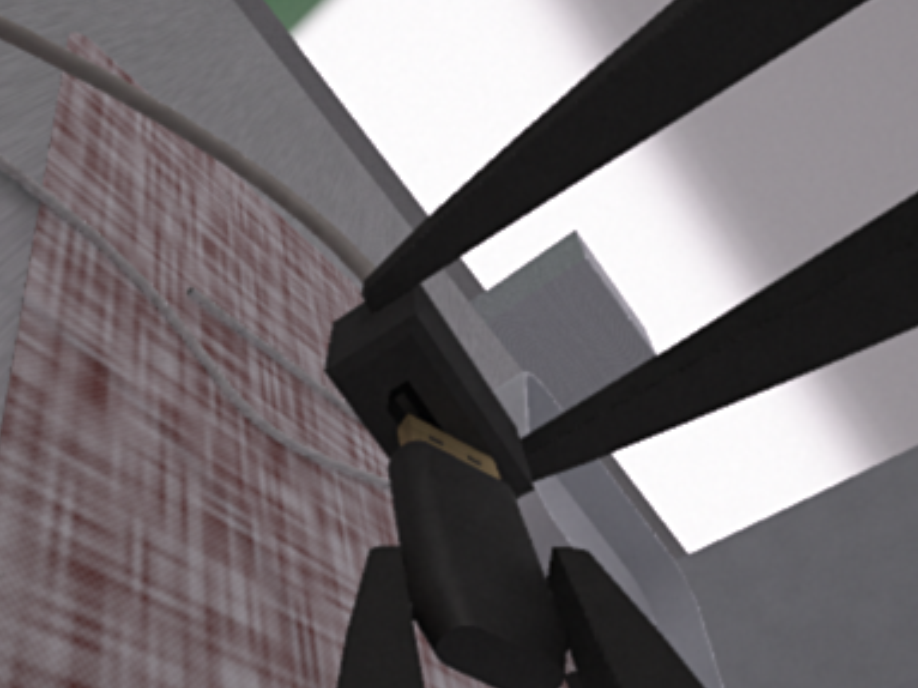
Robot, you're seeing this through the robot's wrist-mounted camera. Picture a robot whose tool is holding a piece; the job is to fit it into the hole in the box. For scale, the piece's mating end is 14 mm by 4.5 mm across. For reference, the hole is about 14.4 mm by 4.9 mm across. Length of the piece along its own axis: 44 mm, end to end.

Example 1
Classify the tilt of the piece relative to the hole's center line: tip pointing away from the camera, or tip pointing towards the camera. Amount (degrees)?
Towards, 2.4 degrees
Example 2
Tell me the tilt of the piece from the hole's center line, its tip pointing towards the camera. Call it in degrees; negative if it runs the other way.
2.4
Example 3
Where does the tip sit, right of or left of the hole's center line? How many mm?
Right, 3 mm
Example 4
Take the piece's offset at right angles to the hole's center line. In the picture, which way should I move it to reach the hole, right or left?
left
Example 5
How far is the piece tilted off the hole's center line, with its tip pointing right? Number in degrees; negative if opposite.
-4.4
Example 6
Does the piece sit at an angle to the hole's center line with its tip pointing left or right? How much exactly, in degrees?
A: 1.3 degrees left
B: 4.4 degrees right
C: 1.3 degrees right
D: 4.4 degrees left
D
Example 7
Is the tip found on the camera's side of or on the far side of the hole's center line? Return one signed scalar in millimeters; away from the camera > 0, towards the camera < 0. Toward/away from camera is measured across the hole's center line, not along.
3
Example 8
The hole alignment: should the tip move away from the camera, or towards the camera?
Towards
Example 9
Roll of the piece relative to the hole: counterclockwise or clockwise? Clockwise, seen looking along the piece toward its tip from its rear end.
Counterclockwise
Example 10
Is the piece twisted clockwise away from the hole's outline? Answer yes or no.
No
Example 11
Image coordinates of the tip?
(441, 448)
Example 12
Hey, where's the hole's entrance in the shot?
(421, 428)
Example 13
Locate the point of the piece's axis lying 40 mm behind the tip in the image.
(493, 640)
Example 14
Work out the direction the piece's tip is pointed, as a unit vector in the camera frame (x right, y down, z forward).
[0.02, -0.50, 0.87]
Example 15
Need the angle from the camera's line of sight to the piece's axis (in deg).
29.6 degrees
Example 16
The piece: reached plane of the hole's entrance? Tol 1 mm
Yes
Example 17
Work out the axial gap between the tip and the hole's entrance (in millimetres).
1 mm
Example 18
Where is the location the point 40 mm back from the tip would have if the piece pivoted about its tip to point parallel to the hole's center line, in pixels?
(461, 629)
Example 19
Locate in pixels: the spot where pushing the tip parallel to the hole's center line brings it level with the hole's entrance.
(441, 445)
